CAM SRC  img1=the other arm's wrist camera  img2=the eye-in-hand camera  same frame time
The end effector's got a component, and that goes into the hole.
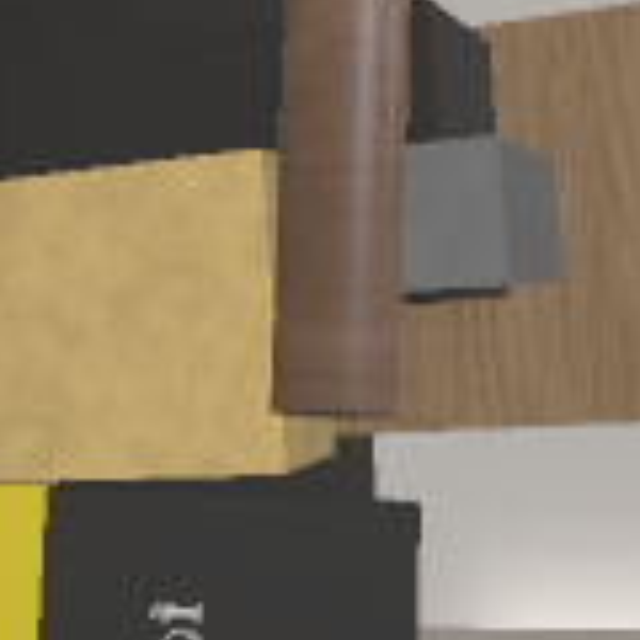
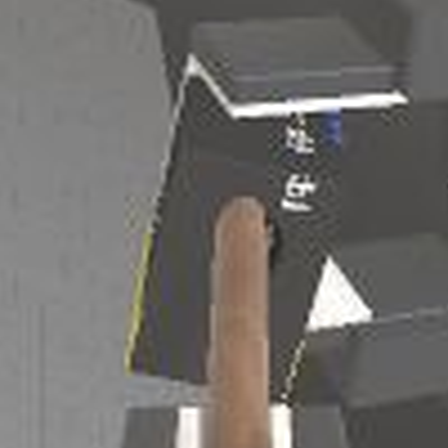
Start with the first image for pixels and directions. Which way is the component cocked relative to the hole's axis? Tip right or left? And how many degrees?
0°

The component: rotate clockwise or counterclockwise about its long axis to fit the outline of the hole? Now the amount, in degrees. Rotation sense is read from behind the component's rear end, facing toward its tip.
clockwise, 2°

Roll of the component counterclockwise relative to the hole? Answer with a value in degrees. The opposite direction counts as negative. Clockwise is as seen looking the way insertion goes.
2

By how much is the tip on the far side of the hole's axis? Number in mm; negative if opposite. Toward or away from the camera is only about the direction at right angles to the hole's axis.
3.7

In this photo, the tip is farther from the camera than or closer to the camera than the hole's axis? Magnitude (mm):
farther, 3.7 mm

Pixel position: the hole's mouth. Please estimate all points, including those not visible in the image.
(241, 500)

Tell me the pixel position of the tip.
(334, 414)

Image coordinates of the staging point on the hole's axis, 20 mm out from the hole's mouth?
(250, 264)

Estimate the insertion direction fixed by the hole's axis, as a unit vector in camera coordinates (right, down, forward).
[-0.05, 0.99, -0.16]

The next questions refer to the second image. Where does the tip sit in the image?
(240, 230)

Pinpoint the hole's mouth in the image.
(255, 252)

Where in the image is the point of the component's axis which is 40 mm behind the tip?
(237, 404)

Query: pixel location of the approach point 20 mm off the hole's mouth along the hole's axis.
(255, 327)

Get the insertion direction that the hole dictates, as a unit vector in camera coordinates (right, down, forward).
[-0.01, -0.39, 0.92]

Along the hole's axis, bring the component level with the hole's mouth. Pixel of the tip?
(240, 204)

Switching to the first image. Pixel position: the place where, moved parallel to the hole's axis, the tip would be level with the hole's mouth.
(332, 505)
